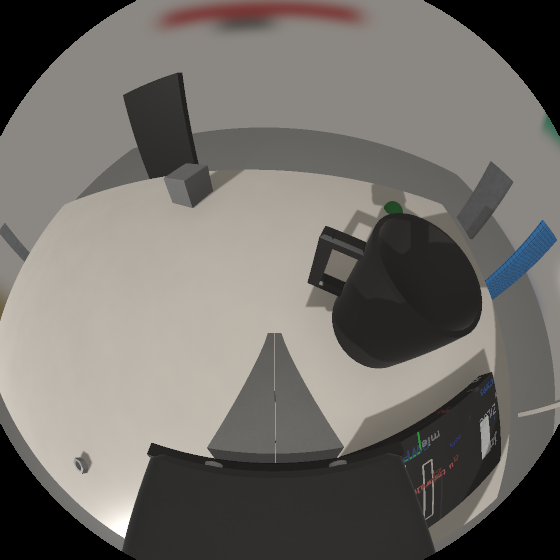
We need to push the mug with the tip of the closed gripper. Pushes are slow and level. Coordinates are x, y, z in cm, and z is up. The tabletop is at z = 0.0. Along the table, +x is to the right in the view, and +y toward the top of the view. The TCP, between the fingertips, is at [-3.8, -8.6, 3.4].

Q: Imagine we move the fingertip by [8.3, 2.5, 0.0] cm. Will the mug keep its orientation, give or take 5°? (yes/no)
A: yes

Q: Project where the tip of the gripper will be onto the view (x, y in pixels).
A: [386, 302]

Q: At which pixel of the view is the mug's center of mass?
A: [390, 300]

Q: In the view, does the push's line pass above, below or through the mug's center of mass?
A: Through it

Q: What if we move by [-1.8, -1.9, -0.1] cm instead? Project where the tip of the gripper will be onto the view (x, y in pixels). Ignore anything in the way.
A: [244, 371]

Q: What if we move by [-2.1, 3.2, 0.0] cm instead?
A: [244, 295]
